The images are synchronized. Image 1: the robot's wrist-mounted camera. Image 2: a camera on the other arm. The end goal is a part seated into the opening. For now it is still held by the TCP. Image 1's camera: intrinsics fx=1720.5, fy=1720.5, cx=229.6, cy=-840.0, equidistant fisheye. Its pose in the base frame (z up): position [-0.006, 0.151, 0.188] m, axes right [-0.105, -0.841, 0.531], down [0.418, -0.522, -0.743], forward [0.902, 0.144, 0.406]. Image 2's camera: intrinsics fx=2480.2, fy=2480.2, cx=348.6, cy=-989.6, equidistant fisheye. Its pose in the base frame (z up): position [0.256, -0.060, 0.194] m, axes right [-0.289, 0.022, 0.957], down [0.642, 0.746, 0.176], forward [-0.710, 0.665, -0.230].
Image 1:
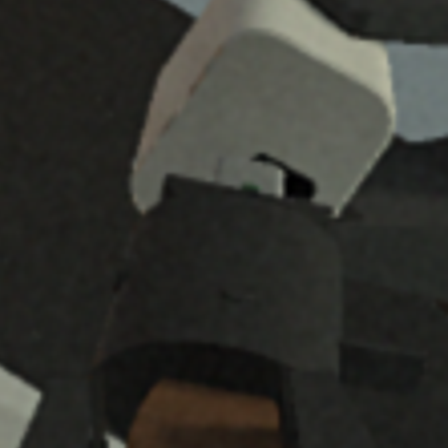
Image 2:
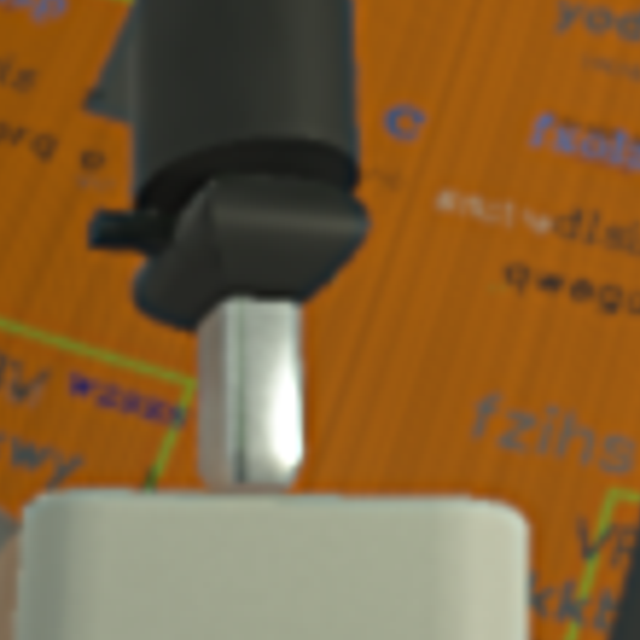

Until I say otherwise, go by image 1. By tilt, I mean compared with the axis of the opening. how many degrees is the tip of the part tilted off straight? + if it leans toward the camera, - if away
+3°

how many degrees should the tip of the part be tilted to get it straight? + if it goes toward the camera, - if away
-3°

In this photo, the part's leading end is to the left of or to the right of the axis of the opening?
left

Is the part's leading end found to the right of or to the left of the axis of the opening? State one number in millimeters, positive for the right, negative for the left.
-3.7

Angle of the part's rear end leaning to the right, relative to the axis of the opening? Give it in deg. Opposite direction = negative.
-1

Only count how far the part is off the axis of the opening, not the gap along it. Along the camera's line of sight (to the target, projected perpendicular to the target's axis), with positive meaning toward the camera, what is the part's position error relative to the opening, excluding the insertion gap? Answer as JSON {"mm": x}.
{"mm": 2.9}

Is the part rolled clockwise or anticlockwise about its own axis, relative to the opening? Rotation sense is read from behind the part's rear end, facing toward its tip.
anticlockwise

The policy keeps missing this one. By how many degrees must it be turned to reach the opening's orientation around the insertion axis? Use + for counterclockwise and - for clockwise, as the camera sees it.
-20°
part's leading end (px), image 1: (248, 173)
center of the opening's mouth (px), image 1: (276, 186)
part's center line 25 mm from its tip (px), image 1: (235, 261)
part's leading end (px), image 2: (251, 493)
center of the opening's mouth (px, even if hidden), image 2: (234, 523)
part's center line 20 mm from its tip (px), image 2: (245, 227)
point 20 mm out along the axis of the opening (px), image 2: (244, 247)
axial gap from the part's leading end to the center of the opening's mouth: 3.2 mm
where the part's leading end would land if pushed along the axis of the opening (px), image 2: (250, 538)
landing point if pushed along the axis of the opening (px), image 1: (249, 164)
